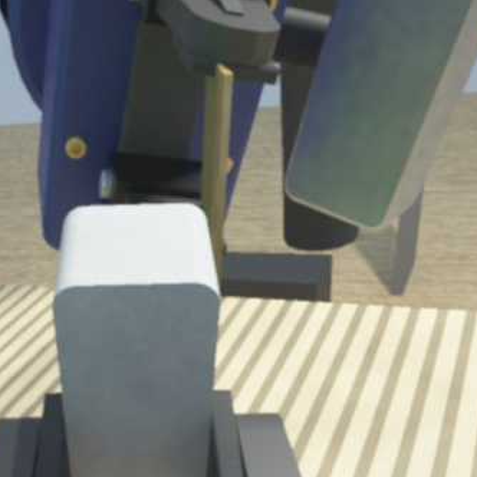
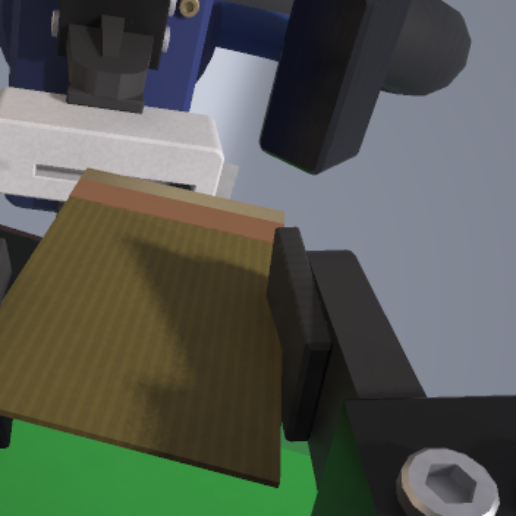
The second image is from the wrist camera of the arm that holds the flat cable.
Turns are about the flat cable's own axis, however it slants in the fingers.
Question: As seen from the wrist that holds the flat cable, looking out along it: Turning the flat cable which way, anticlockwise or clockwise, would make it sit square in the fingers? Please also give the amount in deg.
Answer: anticlockwise, 11°
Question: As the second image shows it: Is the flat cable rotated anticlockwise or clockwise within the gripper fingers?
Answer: clockwise
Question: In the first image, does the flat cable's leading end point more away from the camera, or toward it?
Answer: toward
